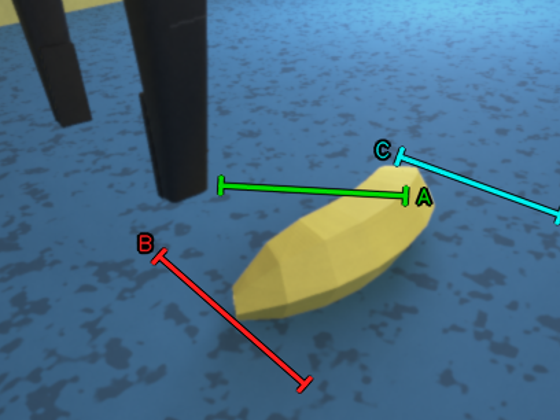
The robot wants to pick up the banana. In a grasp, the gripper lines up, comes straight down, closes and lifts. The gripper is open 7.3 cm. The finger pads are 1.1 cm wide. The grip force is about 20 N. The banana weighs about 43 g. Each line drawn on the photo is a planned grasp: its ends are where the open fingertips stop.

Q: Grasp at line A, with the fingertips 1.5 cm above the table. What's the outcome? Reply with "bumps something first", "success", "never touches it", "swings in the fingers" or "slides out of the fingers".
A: bumps something first
